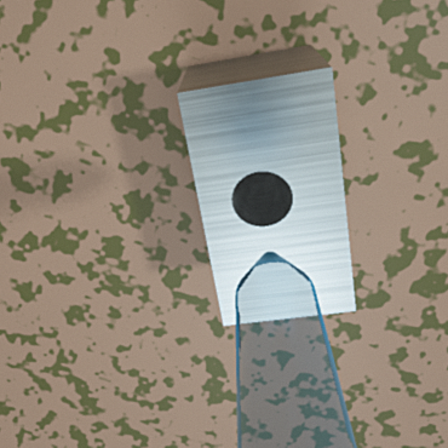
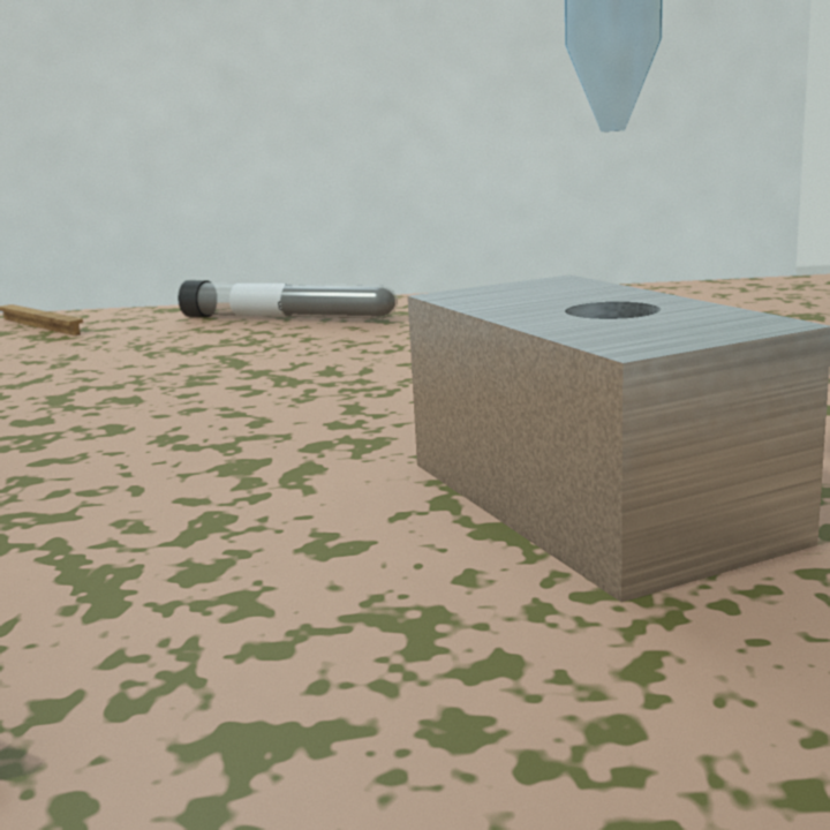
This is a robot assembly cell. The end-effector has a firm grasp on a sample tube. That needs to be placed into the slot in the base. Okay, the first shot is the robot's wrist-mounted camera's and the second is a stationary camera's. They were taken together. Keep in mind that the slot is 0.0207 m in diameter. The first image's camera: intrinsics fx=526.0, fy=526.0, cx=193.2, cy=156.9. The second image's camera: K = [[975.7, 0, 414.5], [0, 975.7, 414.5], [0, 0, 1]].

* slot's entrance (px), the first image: (262, 199)
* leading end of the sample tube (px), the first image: (270, 258)
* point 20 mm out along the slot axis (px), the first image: (266, 227)
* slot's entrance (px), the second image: (612, 309)
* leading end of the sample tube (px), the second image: (612, 131)
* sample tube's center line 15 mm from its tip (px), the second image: (612, 54)
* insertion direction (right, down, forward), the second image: [0.05, 0.96, 0.28]
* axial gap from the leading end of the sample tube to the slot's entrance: 37 mm
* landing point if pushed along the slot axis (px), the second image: (612, 309)
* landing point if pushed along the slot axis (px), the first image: (262, 199)
